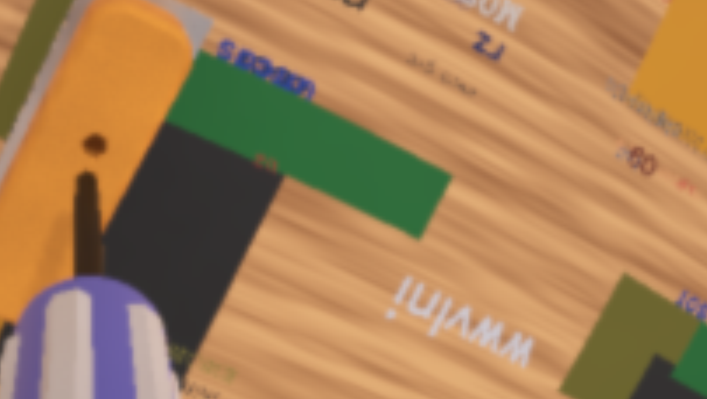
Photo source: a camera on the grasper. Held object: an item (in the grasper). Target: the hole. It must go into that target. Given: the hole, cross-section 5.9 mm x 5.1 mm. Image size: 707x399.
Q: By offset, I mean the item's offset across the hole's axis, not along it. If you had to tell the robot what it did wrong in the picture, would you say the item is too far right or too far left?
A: I'd say it's too far left.

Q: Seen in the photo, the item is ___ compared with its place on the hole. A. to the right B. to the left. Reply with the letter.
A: B

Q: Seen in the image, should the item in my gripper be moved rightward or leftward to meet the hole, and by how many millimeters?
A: Rightward, 1.8 mm

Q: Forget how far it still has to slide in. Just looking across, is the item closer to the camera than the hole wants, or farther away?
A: farther away

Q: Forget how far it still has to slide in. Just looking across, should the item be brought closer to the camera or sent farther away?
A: closer
